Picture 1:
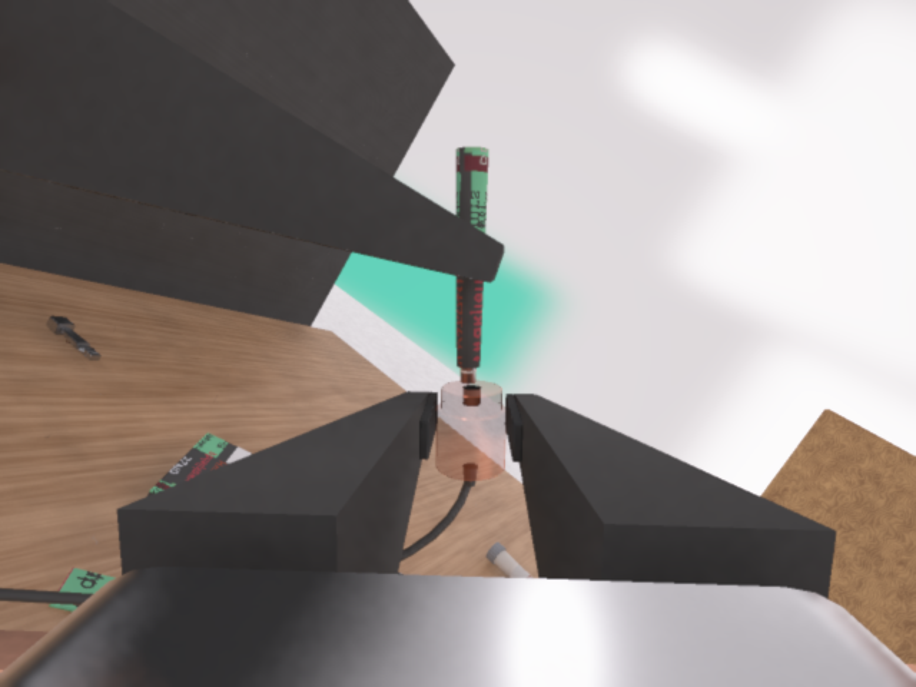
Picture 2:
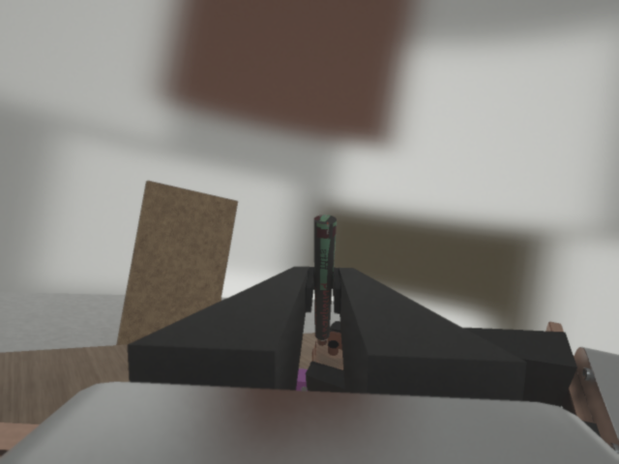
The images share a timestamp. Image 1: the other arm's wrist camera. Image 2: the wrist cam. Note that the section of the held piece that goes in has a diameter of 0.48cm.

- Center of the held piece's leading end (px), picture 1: x=468, y=381
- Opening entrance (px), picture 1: x=471, y=387
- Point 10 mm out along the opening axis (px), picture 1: x=472, y=354
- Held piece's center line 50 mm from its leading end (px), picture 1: x=471, y=212
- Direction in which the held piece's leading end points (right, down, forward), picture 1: [-0.01, 0.98, 0.19]
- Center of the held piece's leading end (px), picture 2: x=321, y=342
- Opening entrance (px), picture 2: x=333, y=344
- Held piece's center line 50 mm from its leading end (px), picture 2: x=324, y=255
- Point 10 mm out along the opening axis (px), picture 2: x=334, y=328
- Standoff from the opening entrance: 0.2 mm
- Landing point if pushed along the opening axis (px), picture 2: x=321, y=342
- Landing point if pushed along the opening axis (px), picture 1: x=467, y=382
